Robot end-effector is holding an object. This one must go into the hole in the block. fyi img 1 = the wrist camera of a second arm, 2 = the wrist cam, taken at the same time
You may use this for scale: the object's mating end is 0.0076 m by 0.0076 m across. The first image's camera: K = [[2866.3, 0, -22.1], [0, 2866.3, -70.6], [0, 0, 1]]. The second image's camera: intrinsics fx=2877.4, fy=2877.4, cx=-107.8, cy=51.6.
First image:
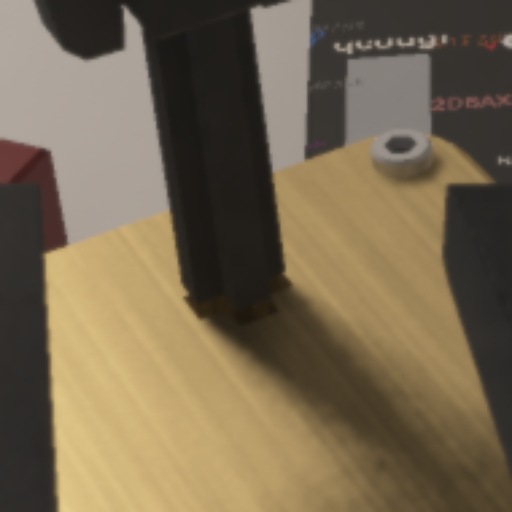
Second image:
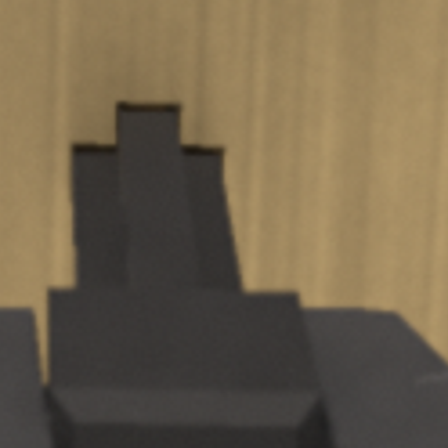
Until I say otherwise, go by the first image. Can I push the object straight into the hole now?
Yes. It's lined up and straight, so slide it straight in.
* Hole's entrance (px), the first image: (238, 291)
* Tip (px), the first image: (233, 278)
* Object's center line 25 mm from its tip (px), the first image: (194, 7)
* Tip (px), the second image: (145, 180)
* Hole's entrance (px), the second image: (147, 174)
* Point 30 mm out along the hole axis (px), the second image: (170, 423)
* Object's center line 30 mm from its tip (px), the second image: (172, 432)
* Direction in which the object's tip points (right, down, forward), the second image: [0.04, -0.31, 0.95]
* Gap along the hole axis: 1.2 mm
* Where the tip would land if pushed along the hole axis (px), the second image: (144, 171)
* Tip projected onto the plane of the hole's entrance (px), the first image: (235, 290)
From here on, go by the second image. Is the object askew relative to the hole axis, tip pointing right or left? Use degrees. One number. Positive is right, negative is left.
0
